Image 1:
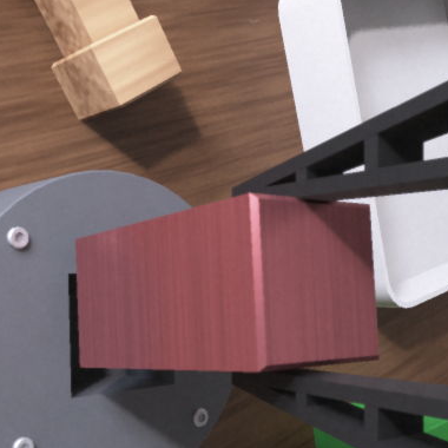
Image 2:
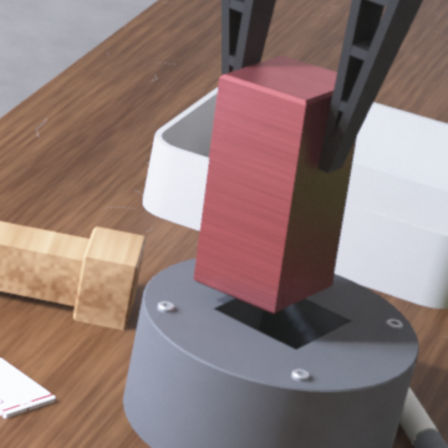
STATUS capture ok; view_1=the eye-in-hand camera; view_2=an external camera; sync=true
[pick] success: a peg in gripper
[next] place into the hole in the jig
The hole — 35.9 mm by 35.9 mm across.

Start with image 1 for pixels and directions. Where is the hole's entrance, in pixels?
[124, 331]
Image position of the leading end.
[131, 302]
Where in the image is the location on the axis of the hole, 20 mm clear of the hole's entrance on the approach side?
[160, 335]
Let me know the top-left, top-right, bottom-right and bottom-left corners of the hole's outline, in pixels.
[68, 273], [172, 271], [174, 384], [71, 398]
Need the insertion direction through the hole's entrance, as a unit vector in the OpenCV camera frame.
[-0.63, 0.00, 0.78]
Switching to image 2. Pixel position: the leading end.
[262, 285]
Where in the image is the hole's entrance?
[282, 314]
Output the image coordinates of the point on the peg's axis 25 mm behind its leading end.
[271, 221]
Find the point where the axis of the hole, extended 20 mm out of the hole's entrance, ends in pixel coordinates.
[294, 265]
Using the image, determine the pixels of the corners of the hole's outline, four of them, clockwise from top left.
[213, 308], [270, 281], [352, 320], [296, 350]
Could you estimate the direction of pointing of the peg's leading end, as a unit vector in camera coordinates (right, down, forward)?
[-0.03, 0.89, 0.46]
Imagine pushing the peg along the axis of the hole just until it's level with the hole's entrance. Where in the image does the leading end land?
[257, 306]
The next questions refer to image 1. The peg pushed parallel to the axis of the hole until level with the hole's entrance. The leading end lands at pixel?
[116, 301]
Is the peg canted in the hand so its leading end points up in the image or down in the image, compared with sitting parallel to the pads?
Down
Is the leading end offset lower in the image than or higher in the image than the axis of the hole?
Higher
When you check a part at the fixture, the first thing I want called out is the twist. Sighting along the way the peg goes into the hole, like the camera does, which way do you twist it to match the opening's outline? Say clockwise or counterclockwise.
counterclockwise
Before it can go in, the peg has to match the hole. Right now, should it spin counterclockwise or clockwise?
counterclockwise
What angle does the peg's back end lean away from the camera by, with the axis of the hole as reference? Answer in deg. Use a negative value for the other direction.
-1.0
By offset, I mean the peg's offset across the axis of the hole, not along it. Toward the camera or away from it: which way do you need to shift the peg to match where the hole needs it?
Away
